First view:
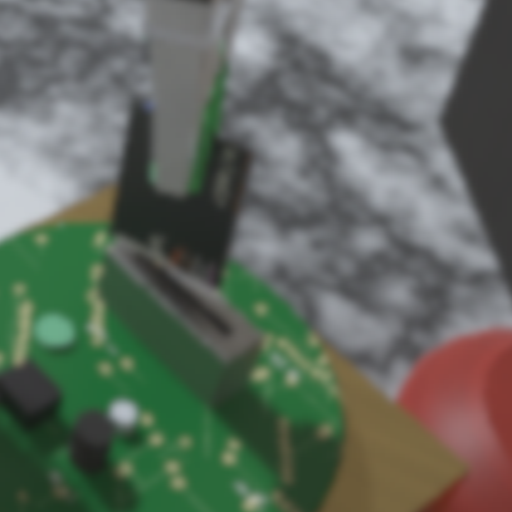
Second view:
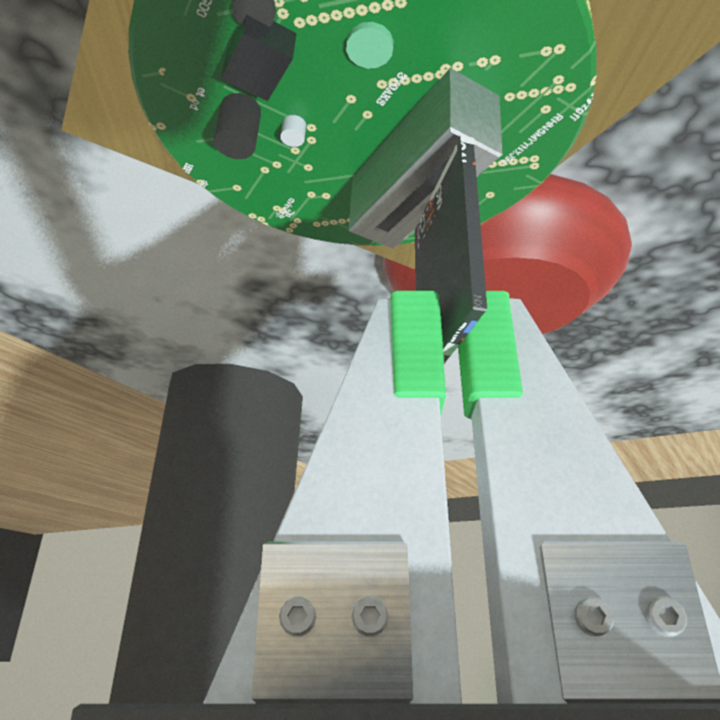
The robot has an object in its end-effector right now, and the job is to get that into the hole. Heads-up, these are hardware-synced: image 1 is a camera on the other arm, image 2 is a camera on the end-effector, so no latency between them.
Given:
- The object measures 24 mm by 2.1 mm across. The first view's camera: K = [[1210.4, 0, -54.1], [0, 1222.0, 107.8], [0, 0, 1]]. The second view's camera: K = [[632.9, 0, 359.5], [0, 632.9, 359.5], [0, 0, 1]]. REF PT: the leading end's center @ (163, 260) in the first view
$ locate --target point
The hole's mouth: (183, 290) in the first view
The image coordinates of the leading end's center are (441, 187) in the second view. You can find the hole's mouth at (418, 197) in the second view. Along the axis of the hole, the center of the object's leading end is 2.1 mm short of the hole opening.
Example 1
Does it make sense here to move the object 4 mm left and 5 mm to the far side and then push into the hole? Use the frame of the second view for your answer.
Not yet. Tilt the object's back end 2 deg left and 2 deg to the far side, pivoting on its leading end. Turn it 17 deg clockwise, as seen from its back end. Then make that move, and slide it straight in.

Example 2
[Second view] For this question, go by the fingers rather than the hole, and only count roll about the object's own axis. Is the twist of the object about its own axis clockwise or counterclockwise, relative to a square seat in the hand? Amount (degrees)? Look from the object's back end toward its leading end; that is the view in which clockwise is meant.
Clockwise, 13 deg
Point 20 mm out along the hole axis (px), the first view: (206, 213)
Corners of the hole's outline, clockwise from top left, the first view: (134, 252), (144, 246), (236, 330), (225, 336)
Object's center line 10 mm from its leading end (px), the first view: (172, 221)
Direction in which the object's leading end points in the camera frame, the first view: [-0.05, 0.80, 0.59]
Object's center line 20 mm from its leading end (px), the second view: (445, 283)
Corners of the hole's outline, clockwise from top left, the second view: (376, 229), (454, 154), (468, 160), (388, 234)
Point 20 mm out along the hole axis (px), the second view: (416, 291)
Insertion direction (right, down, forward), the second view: [0.05, -0.90, 0.42]
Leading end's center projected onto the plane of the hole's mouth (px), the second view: (441, 178)
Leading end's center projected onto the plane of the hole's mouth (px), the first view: (161, 268)
